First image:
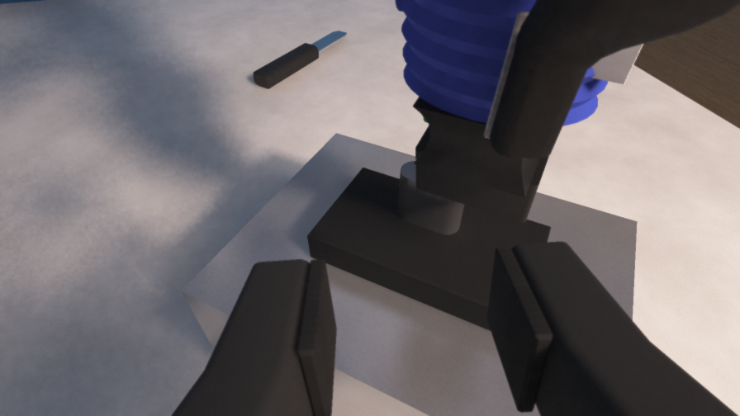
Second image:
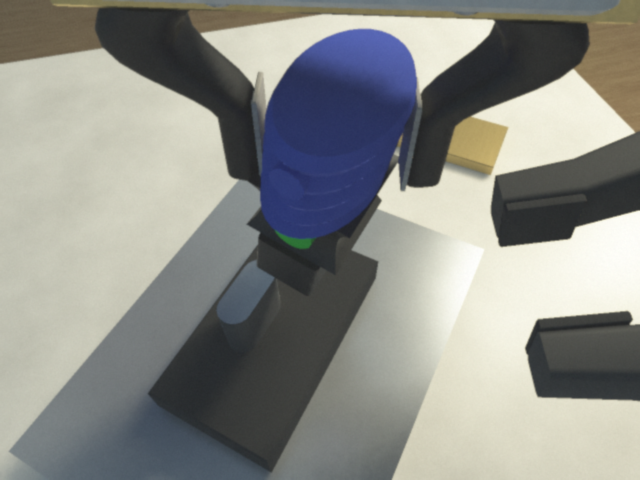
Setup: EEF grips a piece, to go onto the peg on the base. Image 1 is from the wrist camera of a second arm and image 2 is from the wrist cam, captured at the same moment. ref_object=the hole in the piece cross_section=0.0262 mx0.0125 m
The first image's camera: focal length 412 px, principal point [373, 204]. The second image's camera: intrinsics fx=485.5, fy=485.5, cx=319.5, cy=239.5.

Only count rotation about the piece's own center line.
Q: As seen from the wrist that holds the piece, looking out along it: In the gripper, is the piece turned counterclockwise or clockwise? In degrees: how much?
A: Clockwise, 27 deg
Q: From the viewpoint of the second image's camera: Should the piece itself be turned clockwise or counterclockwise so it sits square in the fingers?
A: Counterclockwise
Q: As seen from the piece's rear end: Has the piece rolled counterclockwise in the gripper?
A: No
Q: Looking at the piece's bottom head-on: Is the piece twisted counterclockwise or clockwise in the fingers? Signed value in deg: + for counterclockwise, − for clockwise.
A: 27
